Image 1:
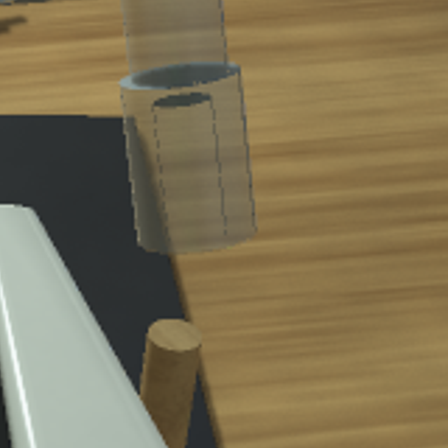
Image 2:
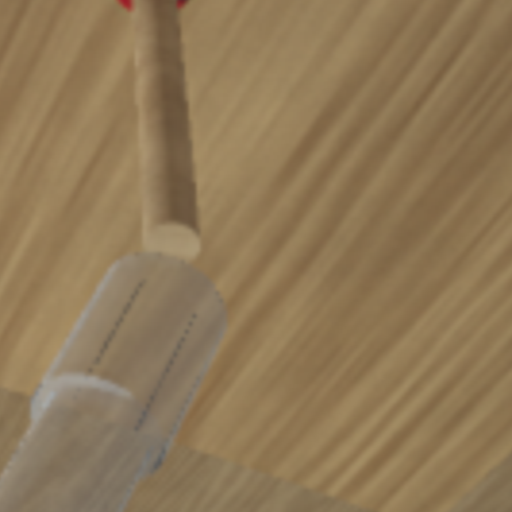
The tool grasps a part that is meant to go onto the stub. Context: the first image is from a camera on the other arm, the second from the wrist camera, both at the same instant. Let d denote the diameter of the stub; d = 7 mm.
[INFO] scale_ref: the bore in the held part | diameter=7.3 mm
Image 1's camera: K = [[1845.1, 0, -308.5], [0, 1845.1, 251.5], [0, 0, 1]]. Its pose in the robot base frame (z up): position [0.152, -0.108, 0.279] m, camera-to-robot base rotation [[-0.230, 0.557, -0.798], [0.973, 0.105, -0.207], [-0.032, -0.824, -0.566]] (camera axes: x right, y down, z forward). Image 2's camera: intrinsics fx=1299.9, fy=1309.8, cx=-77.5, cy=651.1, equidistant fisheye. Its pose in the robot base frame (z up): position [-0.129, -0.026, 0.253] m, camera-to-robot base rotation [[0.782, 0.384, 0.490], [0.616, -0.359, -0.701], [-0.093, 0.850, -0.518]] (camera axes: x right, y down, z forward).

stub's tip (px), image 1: (175, 334)
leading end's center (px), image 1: (197, 237)
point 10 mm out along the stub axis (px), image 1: (184, 272)
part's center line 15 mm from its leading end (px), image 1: (184, 124)
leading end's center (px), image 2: (165, 304)
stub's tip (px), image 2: (171, 245)
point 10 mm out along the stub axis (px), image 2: (174, 301)
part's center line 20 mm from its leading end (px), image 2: (101, 421)
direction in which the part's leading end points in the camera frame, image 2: [0.44, -0.76, 0.47]
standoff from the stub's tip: 13.7 mm
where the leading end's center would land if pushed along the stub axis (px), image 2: (161, 226)
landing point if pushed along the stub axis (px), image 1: (184, 322)

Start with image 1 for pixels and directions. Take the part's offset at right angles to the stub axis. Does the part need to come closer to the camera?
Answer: Yes.

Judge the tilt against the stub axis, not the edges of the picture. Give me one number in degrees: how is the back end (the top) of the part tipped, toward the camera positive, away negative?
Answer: -16°

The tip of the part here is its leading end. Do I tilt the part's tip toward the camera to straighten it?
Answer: No.

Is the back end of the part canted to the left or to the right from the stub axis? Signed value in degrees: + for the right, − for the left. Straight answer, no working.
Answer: -14

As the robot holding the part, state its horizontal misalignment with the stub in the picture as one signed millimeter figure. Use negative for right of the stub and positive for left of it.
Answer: -1.0 mm

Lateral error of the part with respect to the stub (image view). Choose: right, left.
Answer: Right

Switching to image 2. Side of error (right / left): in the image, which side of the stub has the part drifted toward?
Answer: Left
